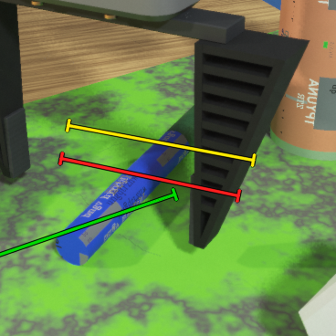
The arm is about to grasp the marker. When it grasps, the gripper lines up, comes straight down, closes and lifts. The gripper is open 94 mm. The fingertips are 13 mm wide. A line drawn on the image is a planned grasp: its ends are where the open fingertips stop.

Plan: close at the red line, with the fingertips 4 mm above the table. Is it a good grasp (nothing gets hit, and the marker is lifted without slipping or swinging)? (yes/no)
yes
